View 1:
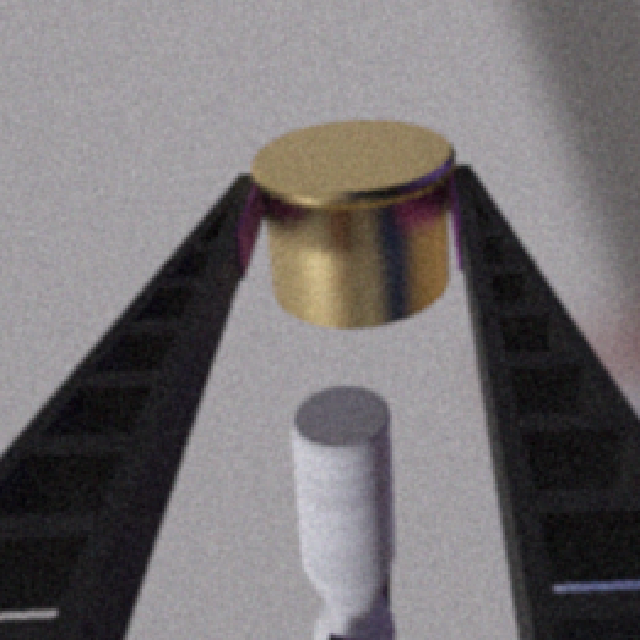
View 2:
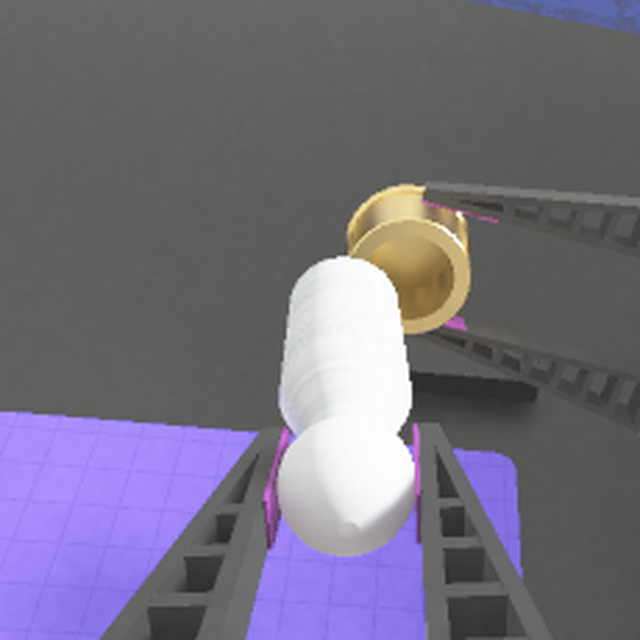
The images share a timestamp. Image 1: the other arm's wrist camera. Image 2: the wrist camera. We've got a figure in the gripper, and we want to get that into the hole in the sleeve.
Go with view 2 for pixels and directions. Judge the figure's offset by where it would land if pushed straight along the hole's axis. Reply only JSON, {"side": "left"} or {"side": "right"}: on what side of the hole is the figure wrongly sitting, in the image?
{"side": "left"}
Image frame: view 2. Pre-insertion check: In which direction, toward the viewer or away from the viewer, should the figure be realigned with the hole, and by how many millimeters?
Away from the viewer, 10.2 mm
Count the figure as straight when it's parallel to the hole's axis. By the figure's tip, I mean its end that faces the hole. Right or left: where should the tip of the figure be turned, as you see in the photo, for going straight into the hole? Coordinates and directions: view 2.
right
